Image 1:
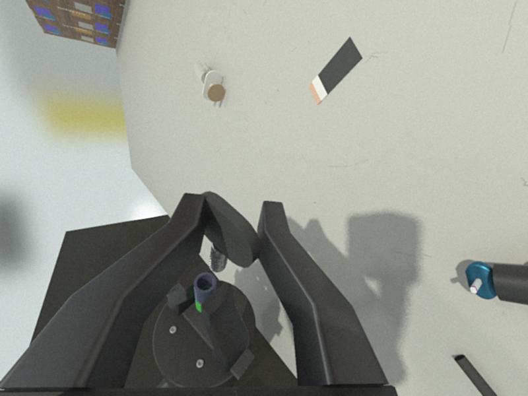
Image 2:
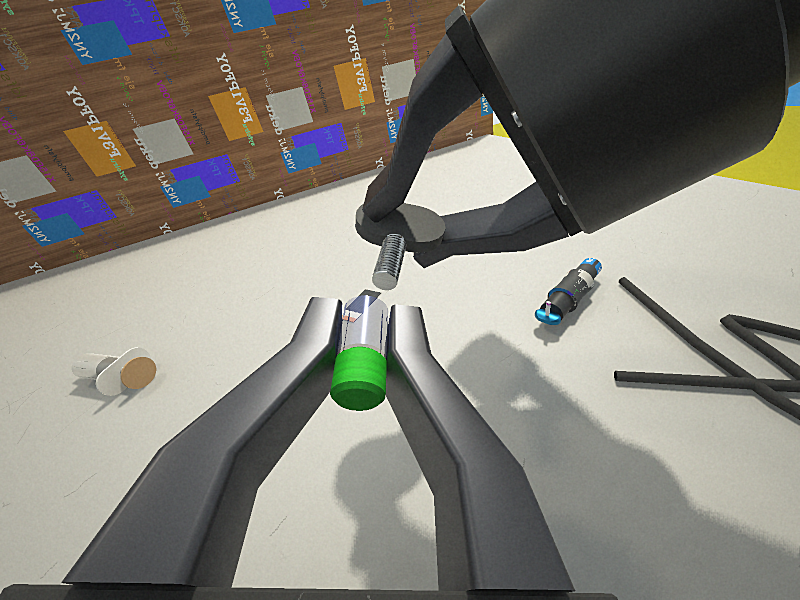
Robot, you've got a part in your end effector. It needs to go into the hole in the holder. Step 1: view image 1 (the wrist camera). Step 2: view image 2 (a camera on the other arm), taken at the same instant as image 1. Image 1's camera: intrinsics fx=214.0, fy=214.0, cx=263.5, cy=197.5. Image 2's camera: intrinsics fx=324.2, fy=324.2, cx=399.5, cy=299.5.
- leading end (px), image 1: [217, 264]
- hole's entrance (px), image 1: [205, 282]
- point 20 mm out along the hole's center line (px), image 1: [204, 264]
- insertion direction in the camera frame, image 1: [-0.15, 0.76, 0.63]
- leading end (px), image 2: [384, 281]
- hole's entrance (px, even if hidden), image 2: [366, 311]
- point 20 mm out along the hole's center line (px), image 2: [370, 270]
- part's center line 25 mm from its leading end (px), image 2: [395, 241]
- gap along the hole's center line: 20 mm
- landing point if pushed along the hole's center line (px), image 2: [382, 323]
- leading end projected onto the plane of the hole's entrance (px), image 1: [217, 282]
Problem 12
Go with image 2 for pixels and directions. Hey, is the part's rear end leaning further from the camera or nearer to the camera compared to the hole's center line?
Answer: nearer
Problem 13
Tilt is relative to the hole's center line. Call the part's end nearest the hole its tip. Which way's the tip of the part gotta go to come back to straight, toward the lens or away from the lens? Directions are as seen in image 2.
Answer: Toward
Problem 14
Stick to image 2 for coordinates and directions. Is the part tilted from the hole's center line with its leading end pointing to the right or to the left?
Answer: left
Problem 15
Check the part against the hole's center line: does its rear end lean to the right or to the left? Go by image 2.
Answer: right
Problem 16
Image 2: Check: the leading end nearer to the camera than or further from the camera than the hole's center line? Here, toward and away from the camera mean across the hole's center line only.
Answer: further
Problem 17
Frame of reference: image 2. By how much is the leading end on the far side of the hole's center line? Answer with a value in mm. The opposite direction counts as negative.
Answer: +5
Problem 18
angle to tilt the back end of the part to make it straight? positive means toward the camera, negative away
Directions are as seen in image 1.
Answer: -9°
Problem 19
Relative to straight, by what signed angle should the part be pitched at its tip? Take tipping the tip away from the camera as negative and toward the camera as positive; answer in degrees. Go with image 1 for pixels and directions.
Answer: +9°
